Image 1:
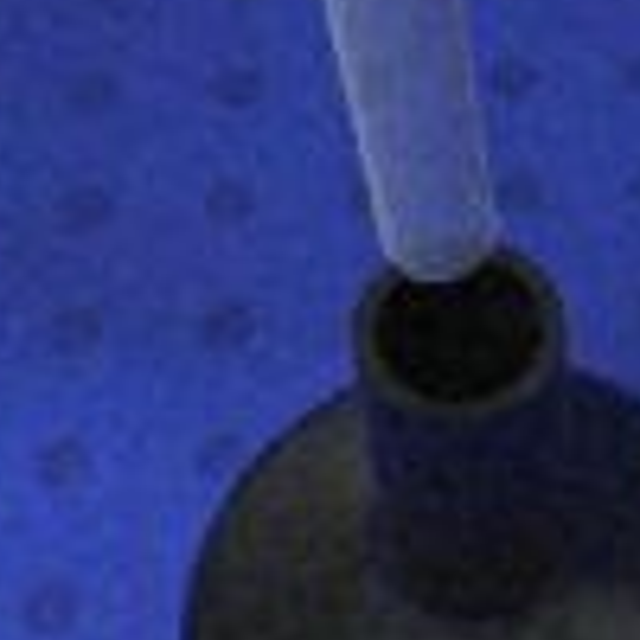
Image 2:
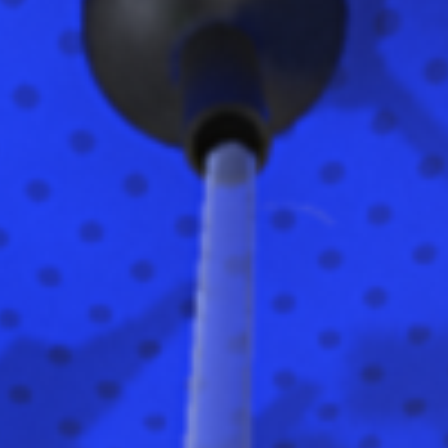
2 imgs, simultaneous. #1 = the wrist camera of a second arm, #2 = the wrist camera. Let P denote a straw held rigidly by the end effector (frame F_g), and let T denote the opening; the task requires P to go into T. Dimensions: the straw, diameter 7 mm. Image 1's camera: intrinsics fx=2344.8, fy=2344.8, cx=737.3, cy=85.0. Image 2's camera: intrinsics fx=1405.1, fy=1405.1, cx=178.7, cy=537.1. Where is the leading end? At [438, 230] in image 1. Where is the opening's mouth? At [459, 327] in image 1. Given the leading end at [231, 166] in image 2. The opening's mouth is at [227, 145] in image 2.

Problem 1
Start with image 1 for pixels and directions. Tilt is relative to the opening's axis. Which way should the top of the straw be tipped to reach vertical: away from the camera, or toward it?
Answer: away
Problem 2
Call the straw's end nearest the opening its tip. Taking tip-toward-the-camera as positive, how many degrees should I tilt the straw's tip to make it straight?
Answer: 3.0 degrees
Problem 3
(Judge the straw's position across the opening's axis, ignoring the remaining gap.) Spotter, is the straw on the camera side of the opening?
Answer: No
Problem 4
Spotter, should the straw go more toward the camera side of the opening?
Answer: Yes
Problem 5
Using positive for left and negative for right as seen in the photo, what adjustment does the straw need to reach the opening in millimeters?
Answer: -0.8 mm
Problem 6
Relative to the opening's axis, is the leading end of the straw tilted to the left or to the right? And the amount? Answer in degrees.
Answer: right, 3.1°
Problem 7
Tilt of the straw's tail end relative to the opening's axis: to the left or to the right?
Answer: left
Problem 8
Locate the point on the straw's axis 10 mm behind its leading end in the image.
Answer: [422, 146]
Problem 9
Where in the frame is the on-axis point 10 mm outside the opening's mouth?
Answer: [453, 245]
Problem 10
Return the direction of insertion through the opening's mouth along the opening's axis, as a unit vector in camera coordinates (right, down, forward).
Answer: [-0.06, 0.58, 0.81]
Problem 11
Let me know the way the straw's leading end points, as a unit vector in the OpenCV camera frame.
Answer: [-0.02, 0.54, 0.84]
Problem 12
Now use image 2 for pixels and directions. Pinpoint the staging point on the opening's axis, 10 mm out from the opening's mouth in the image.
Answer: [231, 176]
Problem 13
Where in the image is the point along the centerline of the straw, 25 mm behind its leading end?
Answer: [227, 254]
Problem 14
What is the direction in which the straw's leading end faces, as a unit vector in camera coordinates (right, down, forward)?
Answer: [0.05, -0.66, 0.75]
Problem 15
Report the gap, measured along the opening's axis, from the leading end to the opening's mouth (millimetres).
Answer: 9.9 mm
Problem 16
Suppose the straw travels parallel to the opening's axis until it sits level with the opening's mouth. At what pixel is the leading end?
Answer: [228, 136]
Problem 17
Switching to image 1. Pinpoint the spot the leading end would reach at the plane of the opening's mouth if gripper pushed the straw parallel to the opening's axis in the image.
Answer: [445, 312]
